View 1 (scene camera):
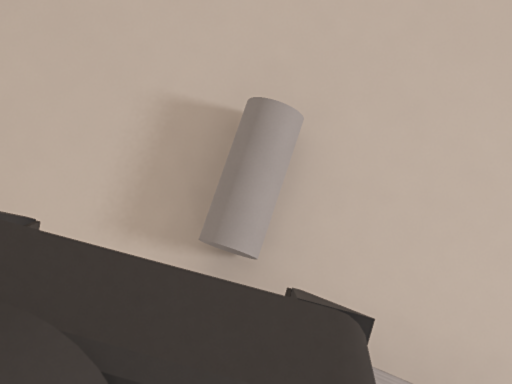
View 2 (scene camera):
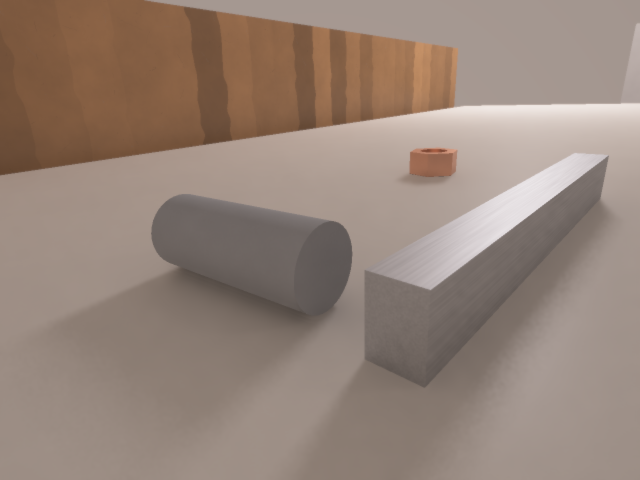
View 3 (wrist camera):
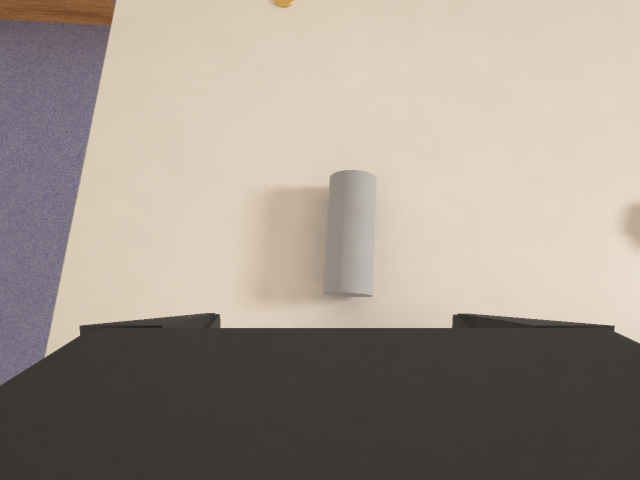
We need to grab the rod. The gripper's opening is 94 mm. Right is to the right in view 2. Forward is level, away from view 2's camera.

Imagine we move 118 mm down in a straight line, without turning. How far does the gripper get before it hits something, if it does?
About 100 mm
